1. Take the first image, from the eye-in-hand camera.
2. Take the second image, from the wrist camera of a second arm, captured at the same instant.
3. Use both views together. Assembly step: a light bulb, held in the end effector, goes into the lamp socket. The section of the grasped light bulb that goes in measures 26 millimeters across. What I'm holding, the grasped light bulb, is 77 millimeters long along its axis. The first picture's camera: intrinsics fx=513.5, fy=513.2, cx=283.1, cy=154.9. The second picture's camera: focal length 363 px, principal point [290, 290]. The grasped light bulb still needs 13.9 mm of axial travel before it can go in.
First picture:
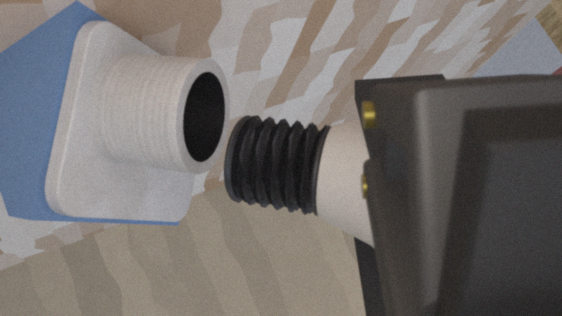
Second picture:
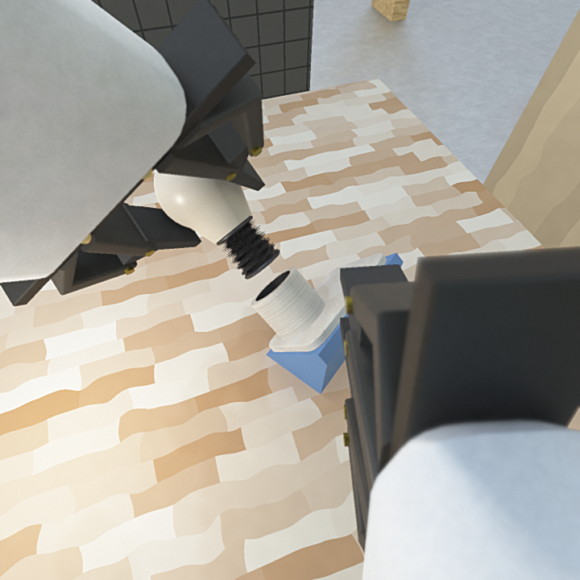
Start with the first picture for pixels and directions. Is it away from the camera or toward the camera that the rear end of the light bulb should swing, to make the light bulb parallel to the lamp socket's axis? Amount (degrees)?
2 degrees toward

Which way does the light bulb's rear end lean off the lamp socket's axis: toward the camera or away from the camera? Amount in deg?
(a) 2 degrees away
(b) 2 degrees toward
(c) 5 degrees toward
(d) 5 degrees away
a

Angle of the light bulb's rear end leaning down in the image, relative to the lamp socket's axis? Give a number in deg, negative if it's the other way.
1

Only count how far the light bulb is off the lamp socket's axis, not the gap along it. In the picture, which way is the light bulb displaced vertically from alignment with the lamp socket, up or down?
Down

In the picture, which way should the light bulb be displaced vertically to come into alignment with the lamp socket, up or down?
Up

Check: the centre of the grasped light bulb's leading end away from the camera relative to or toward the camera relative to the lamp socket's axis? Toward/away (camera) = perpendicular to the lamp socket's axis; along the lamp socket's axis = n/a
toward
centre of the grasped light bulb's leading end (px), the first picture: [240, 158]
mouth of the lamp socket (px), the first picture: [205, 117]
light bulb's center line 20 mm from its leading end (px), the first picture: [307, 168]
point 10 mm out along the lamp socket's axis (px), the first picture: [236, 120]
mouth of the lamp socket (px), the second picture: [272, 285]
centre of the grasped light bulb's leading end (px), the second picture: [263, 265]
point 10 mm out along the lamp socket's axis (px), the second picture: [261, 273]
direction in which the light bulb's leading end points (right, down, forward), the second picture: [0.61, 0.76, 0.22]
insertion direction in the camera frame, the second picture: [0.64, 0.74, 0.22]
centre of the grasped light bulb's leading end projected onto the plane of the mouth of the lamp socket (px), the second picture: [279, 284]
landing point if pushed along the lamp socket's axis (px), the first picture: [197, 152]
